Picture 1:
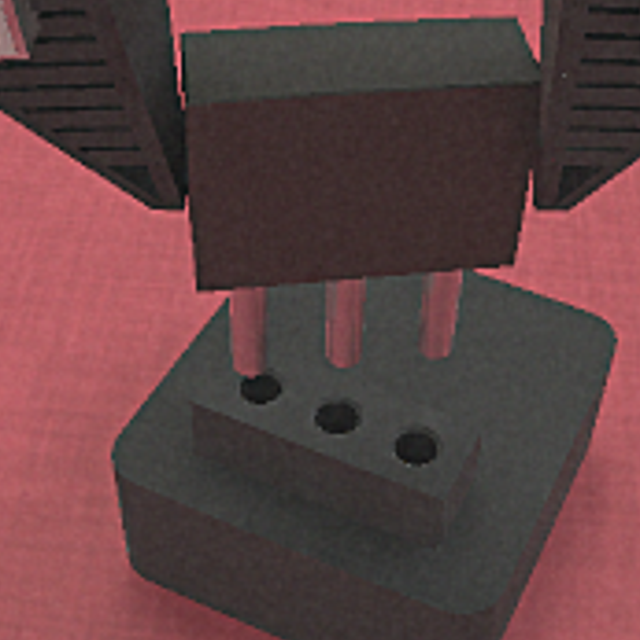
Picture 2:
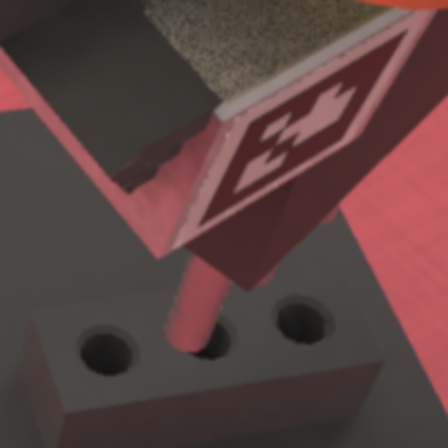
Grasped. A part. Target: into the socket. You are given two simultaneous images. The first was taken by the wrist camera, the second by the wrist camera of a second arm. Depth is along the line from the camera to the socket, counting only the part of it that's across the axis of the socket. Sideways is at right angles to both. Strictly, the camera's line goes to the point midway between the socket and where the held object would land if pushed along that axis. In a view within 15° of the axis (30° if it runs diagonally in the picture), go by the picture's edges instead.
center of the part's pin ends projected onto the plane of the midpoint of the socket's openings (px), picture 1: (339,428)
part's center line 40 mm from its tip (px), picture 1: (357,106)
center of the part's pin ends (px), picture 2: (252,268)

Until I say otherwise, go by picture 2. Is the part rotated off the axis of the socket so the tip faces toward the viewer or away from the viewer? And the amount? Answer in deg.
away, 1 degree

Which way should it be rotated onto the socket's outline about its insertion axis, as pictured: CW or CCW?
CW

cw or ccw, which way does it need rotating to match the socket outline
cw
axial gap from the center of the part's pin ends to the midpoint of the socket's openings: 14.8 mm

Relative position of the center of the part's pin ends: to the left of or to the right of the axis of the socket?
right

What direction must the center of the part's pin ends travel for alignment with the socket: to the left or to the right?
left
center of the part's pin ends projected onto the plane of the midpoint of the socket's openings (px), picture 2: (224,348)
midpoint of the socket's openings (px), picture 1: (336,414)
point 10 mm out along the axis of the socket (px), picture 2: (224,282)
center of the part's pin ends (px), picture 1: (343,353)
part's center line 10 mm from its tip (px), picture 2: (276,210)

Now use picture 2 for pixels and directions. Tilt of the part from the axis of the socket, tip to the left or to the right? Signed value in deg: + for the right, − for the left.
-2

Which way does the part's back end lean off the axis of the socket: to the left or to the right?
right
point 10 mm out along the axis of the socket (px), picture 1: (339,365)

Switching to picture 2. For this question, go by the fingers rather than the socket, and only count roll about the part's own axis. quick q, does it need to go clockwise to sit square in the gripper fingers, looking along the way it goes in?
yes
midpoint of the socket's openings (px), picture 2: (206,335)
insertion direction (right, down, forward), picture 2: [-0.05, 0.64, 0.77]

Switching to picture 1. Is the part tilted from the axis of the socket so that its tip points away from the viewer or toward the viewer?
away
